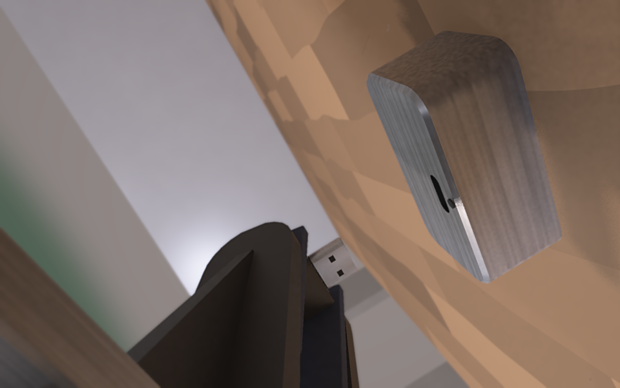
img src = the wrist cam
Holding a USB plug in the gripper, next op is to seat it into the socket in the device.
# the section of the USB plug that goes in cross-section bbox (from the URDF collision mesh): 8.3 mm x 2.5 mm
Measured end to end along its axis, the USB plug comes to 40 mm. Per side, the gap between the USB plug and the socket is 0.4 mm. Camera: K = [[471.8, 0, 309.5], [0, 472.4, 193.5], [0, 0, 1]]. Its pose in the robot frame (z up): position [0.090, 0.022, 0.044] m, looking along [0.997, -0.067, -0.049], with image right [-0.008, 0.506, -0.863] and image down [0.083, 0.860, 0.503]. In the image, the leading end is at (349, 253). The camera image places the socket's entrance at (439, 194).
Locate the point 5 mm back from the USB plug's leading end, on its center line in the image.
(326, 267)
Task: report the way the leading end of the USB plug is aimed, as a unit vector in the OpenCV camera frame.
[0.85, -0.52, 0.04]
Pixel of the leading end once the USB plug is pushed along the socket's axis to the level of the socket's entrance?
(444, 197)
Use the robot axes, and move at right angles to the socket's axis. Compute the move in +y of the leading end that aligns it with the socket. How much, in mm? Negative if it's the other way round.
-0.8
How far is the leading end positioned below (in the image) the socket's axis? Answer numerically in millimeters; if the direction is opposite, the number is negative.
0.9
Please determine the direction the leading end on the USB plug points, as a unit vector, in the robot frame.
[-0.01, -0.02, -1.00]
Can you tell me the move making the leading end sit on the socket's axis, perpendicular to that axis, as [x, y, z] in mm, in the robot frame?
[1.3, -0.8, 0.0]
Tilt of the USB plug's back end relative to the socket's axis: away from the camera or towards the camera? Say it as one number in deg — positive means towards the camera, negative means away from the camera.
-0.6
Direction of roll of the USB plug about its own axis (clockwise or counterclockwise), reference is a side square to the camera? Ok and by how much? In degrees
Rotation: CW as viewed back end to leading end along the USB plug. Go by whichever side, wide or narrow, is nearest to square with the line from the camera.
clockwise, 35.0°
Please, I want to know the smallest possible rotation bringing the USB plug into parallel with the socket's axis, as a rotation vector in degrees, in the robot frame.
[1, -1, 0]
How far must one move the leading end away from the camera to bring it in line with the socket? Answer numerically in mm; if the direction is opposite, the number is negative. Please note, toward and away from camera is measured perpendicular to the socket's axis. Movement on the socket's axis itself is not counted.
1.3
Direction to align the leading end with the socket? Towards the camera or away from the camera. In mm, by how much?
away, 1.3 mm
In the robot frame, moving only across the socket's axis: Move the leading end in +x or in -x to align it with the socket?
+x
